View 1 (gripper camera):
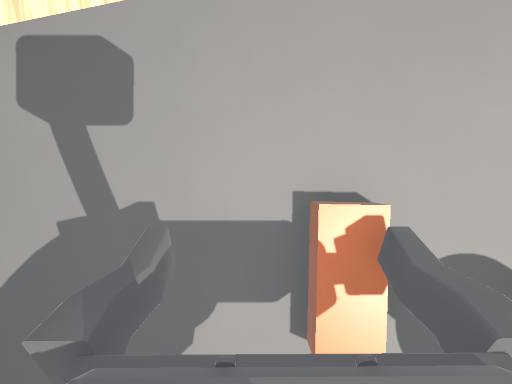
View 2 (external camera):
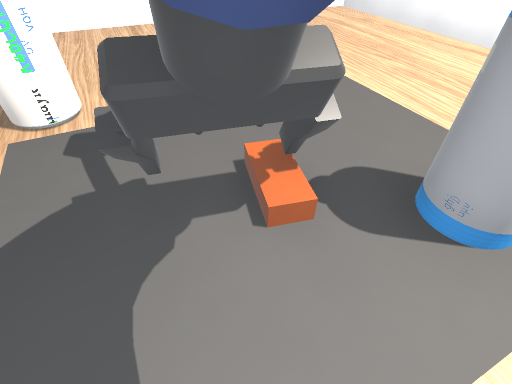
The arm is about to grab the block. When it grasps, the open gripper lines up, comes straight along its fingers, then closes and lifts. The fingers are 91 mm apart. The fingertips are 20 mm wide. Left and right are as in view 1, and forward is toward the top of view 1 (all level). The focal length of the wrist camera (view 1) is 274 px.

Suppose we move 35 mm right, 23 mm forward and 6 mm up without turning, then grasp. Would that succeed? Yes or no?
No

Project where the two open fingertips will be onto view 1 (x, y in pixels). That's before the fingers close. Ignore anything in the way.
[252, 192] and [474, 191]

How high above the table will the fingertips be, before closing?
32 mm

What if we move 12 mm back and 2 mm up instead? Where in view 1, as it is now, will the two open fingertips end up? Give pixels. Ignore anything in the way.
[171, 273] and [383, 272]
